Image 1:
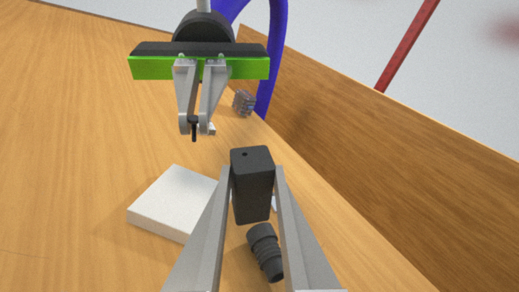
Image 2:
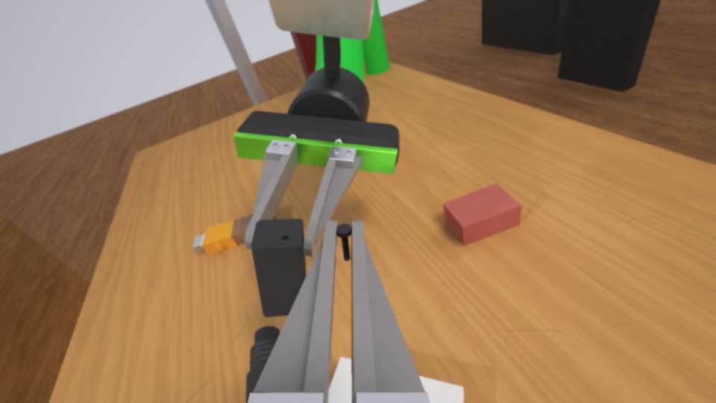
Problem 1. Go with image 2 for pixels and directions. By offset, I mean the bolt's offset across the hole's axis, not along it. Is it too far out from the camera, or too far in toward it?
Too far in toward the camera, 18 mm.
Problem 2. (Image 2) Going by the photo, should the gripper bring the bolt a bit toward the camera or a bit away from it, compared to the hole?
A bit away from the camera, 18 mm.
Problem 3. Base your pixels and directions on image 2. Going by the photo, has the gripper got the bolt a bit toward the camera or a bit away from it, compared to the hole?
A bit toward the camera, 18 mm.
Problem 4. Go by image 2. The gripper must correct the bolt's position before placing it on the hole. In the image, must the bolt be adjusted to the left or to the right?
To the left
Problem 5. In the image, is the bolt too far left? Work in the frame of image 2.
No
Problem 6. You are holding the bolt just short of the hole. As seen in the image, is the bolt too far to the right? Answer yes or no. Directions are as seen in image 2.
Yes
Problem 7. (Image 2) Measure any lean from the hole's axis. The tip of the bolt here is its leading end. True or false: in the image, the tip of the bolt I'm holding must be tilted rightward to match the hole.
False
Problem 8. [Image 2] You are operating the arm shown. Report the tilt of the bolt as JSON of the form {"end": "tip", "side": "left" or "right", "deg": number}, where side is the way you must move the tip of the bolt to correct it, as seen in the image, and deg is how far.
{"end": "tip", "side": "left", "deg": 6}
